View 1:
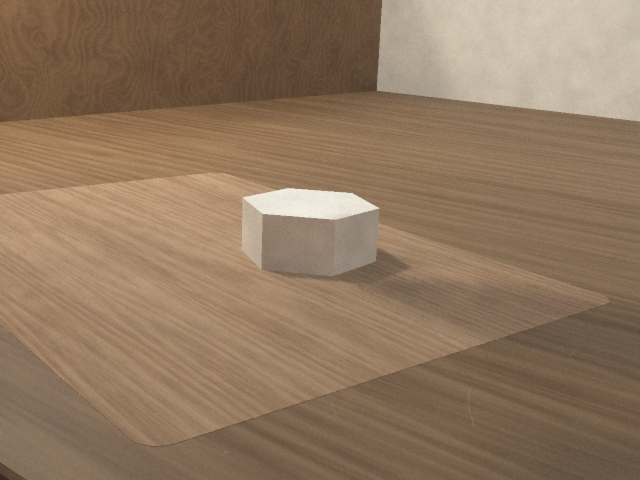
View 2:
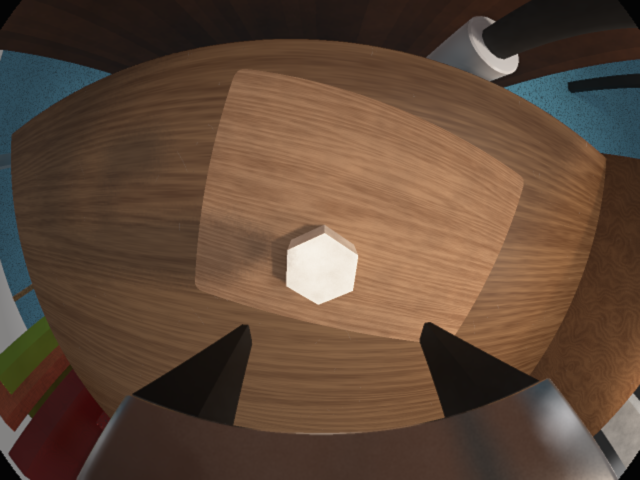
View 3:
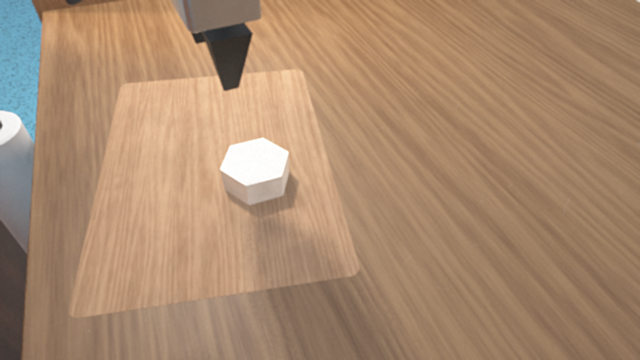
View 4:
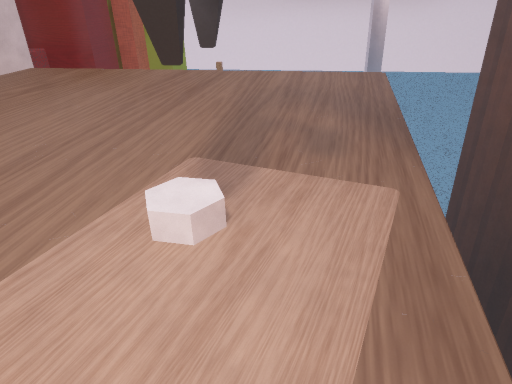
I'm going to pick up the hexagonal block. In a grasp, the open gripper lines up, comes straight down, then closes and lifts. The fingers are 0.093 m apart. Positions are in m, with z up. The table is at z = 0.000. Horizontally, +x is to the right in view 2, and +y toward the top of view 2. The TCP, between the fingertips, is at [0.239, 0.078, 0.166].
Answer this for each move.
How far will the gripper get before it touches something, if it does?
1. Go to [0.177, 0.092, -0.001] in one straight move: About 0.143 m
